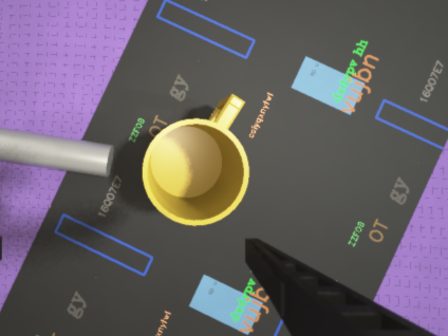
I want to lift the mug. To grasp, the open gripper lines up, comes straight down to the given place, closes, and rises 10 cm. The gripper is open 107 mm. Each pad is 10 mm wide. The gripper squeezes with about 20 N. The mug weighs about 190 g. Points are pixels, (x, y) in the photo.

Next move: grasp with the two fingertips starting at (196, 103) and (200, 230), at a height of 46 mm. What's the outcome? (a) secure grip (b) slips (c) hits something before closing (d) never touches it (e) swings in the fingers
a
